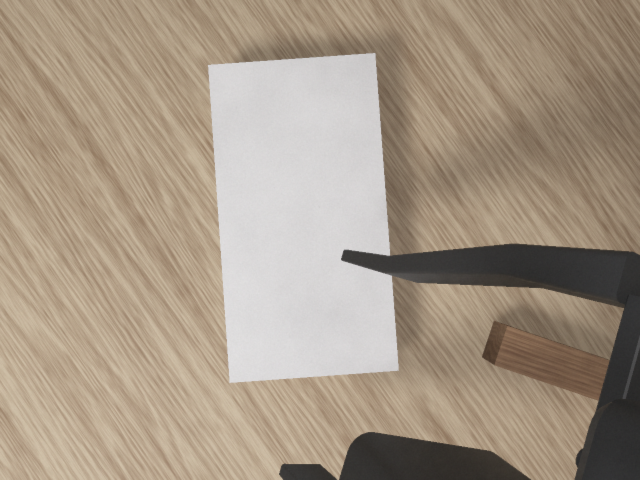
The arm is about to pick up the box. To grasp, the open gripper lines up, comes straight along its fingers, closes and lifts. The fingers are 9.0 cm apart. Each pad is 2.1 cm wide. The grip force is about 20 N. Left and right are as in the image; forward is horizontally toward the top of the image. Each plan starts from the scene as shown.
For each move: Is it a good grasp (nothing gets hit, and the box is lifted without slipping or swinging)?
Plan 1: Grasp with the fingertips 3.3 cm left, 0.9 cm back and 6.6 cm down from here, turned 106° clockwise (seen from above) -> No.
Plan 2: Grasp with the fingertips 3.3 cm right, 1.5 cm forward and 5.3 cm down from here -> No.
